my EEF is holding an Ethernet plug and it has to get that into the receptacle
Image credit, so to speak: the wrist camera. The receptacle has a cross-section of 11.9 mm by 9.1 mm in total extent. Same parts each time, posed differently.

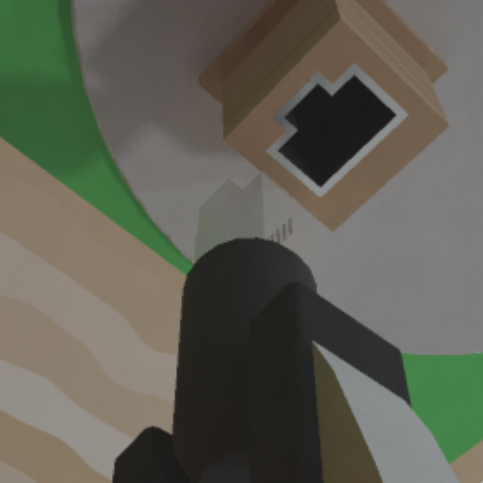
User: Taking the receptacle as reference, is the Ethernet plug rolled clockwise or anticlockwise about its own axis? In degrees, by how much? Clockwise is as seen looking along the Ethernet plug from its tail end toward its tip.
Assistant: anticlockwise, 1°

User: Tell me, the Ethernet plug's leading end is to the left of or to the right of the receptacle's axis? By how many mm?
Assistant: left, 11.4 mm

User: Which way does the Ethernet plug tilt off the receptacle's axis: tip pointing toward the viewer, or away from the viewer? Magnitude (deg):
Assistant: toward, 1°

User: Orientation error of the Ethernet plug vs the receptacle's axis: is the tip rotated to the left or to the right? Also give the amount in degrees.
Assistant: right, 2°

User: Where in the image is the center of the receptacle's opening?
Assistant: (336, 132)

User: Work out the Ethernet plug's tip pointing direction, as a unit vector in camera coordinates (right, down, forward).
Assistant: [-0.01, -0.65, 0.76]

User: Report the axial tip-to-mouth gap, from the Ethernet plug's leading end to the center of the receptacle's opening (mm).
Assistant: 0.4 mm

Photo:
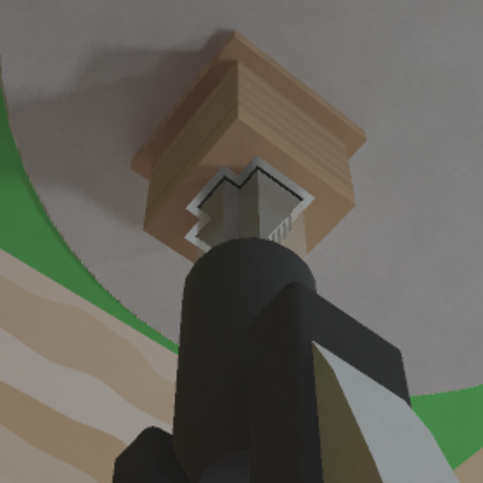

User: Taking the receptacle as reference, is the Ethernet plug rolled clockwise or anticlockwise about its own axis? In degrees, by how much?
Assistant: 0°

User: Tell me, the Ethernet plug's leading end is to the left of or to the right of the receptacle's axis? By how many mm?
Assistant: 0.0 mm

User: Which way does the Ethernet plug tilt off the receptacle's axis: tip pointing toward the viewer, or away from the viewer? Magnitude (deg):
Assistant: 0°

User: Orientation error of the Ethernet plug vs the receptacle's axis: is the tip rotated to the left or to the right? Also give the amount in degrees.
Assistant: 0°

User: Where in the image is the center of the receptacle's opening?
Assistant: (248, 217)

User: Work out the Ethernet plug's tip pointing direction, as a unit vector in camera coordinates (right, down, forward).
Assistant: [-0.01, -0.65, 0.76]

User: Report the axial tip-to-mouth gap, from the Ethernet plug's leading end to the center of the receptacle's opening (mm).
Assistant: 0.3 mm

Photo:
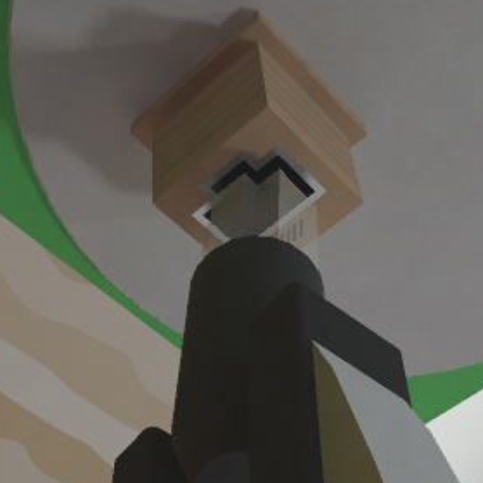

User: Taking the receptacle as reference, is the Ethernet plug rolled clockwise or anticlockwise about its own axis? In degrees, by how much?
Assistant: 0°

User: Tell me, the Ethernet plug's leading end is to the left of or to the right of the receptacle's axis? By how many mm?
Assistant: 0.0 mm

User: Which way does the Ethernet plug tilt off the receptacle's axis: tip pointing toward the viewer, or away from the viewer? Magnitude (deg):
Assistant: away, 4°

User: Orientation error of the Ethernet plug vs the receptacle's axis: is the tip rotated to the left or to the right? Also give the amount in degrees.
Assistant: right, 5°

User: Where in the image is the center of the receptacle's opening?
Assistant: (258, 203)

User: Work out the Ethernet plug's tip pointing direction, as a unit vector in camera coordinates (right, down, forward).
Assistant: [0.03, -0.66, 0.75]

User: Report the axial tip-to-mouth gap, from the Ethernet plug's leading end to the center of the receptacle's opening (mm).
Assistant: 2.6 mm
